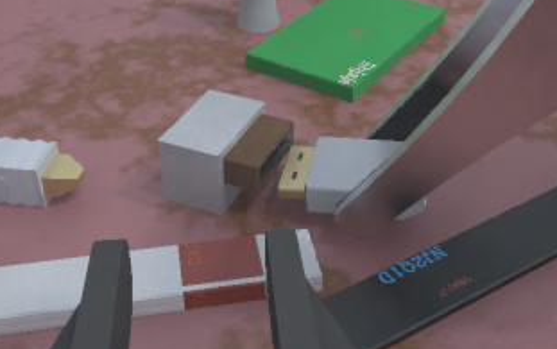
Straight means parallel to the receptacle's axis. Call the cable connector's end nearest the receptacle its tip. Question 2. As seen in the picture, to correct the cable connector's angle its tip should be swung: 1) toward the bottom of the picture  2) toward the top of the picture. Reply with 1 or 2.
2
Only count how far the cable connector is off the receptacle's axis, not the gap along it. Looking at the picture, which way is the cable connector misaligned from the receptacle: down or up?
Down
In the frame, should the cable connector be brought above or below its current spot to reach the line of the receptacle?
Above
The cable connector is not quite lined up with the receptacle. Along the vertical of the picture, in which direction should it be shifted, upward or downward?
Upward
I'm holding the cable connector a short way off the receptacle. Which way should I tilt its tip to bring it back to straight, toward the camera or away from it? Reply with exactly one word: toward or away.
away
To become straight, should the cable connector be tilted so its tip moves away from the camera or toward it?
It should be tilted so its tip moves away from the camera.
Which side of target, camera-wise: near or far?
Far.
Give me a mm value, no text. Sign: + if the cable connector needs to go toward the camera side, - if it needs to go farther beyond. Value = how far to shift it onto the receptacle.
3.0
